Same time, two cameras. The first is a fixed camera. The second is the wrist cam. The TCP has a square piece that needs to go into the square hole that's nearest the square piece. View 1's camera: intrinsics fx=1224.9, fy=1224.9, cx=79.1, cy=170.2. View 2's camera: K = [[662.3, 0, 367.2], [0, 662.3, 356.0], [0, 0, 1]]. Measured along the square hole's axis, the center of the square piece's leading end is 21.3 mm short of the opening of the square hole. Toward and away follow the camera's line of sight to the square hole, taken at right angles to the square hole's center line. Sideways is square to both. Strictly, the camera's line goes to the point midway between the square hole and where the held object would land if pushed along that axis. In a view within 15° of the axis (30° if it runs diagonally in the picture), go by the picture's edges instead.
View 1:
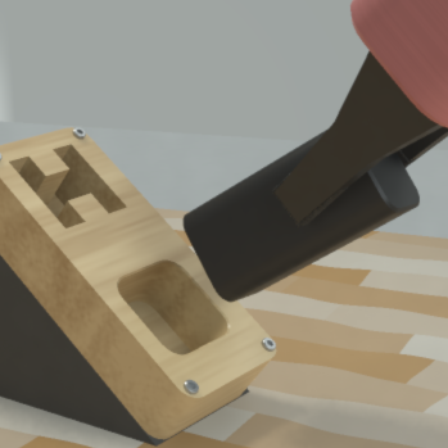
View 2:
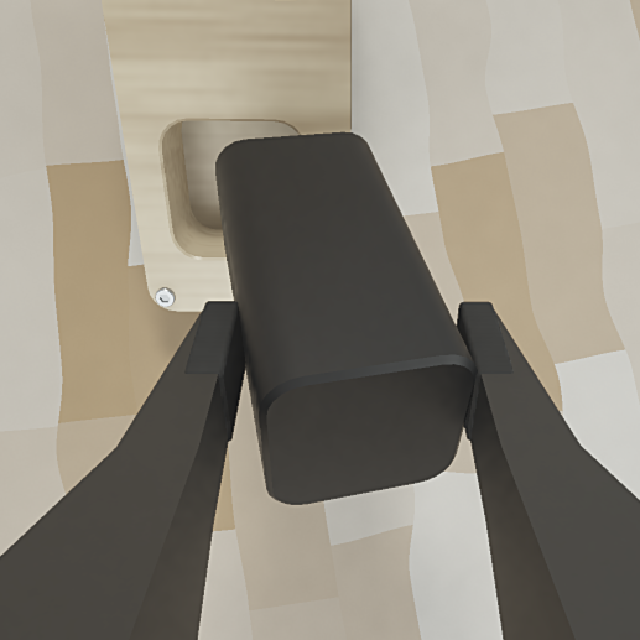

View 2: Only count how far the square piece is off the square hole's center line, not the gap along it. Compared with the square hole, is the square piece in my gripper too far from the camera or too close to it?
It's too close to the camera.
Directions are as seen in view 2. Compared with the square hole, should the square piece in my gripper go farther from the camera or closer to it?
It should go farther from the camera.
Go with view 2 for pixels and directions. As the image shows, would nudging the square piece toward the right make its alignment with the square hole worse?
Yes
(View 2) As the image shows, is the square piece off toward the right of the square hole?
Yes
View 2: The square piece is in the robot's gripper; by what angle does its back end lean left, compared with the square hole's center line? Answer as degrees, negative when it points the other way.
-19
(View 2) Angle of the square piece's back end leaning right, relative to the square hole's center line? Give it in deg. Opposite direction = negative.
19
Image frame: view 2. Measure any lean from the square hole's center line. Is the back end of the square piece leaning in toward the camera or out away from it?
away
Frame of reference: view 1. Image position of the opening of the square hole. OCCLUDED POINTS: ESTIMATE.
(174,305)
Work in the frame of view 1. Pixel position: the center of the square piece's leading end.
(220,255)
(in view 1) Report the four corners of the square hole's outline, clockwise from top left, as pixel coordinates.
(110,282), (172,256), (236,328), (176,359)
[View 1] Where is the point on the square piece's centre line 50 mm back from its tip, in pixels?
(316,200)
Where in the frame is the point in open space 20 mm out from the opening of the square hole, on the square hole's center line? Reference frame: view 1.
(197,275)
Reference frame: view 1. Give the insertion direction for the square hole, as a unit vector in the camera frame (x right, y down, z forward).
[-0.43, 0.69, 0.59]
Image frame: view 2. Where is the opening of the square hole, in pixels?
(236,193)
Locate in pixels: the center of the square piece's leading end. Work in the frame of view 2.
(295,202)
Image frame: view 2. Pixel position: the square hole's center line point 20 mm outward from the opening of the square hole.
(226,213)
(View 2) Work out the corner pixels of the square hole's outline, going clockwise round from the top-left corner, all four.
(157,120), (303,122), (307,258), (175,258)
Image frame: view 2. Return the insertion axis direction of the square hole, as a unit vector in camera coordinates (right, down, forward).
[-0.03, -0.50, 0.87]
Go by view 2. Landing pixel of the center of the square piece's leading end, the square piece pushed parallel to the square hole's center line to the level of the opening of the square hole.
(300,181)
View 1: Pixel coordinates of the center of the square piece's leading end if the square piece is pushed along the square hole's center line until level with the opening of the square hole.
(196,286)
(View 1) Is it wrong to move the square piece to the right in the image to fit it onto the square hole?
Yes
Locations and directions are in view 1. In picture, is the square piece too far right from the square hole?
Yes
